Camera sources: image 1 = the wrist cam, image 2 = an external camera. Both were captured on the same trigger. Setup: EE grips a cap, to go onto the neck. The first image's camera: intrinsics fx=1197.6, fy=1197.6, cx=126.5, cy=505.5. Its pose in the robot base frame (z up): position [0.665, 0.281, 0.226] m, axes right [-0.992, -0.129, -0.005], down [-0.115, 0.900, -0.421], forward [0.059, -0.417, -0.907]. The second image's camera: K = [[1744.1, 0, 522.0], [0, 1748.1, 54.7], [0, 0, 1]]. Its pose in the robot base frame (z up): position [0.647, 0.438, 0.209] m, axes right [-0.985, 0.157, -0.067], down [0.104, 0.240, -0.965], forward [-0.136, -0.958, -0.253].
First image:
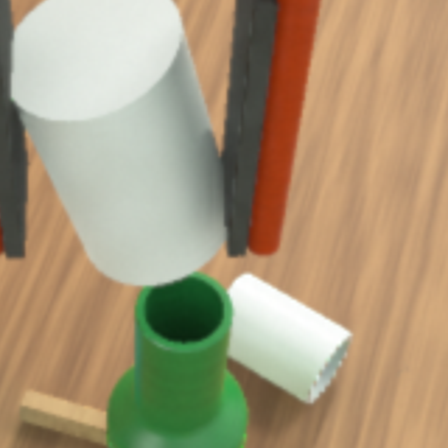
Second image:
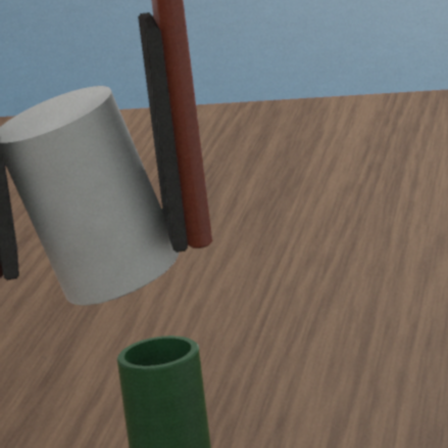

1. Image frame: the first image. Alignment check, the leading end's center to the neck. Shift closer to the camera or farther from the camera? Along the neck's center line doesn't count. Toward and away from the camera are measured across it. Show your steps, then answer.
The first image: leading end at (158, 222), neck at (184, 309)
The second image: leading end at (123, 274), neck at (157, 351)
Let g be the gap along the axis, d the offset away from the first image's camera, and s the offset to the right in the first image
s ≈ -3.4 mm
In the first image it looks 9.3 mm out along the axis: 0.56 g + 0.83 d + 0.02 s = 9.3
In the second image it looks 11.6 mm out along the axis: 0.92 g + 0.39 d - 0.01 s = 11.6
Solving: g = 10.9 mm, d = 3.9 mm
Answer: Closer
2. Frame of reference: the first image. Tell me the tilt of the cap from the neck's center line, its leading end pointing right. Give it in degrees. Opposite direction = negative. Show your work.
Leading end at (158, 222)
20 mm back along its center line: (107, 92)
If it were straight, that would be at (161, 88)
The difference has a component of 54.1 px left
At about 10.5 px/mm, that's 54.1 / 10.5 = 5.2 mm
Its back end leans asin(5.2 / 20) = 15° that way, so its leading end points right
Answer: 15
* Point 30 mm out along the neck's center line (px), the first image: (196, 127)
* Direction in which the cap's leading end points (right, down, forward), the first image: [0.26, 0.41, 0.87]
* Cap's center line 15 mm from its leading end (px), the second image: (82, 182)
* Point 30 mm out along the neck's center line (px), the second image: (132, 151)
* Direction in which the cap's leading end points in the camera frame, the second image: [0.31, 0.90, 0.31]
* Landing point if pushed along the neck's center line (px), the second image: (133, 344)
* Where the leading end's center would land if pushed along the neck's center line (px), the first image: (156, 280)
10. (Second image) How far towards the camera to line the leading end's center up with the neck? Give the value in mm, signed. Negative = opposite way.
3.9
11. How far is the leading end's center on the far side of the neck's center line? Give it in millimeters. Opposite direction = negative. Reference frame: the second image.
3.9
